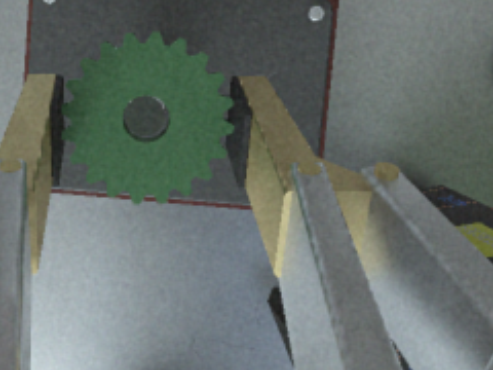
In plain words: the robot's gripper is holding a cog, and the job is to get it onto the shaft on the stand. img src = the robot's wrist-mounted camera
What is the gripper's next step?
It's lined up and straight, so slide it straight on.
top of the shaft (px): (145, 115)
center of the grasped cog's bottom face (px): (146, 115)
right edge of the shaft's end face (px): (165, 116)
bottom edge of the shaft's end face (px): (145, 135)
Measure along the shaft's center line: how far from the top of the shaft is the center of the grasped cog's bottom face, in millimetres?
Can't tell exactly when looking along the axis: probably 0 to 4 mm. A side view would settle it.
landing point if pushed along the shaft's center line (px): (146, 115)
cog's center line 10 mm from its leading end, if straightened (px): (146, 118)
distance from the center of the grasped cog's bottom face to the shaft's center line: 0.5 mm
